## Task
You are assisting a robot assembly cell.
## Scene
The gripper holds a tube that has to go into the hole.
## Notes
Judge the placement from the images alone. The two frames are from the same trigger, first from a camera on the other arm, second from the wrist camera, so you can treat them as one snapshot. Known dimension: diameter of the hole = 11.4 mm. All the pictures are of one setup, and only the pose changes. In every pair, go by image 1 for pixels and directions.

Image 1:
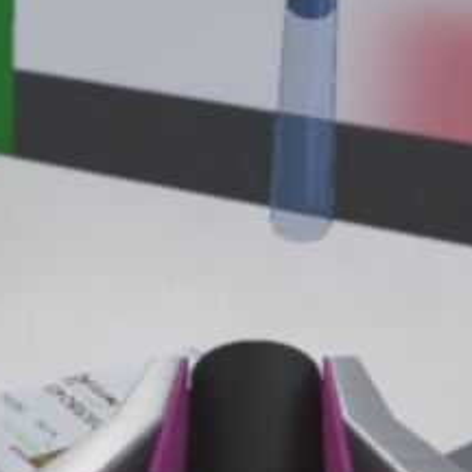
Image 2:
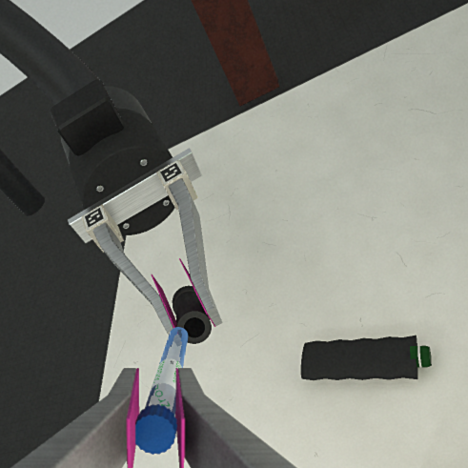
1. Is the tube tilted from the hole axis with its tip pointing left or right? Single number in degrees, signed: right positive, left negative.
-3

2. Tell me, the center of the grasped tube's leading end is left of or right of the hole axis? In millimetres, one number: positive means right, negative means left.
7
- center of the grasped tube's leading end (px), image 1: (300, 226)

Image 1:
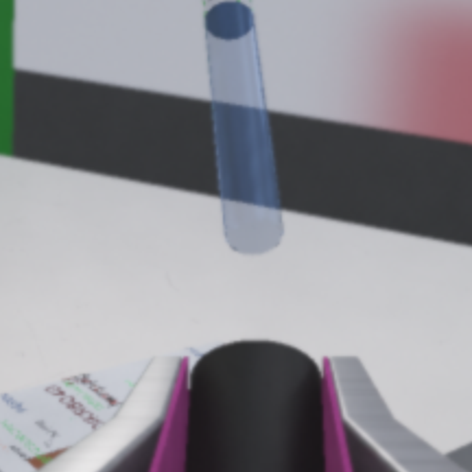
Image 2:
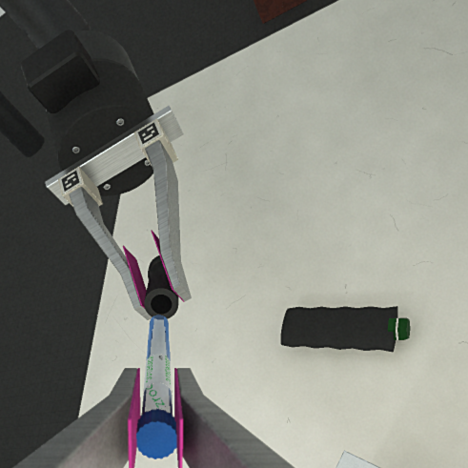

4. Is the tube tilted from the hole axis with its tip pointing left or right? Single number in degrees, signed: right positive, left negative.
6

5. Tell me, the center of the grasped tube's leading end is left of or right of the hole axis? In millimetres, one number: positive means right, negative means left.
0
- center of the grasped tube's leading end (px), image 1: (254, 238)
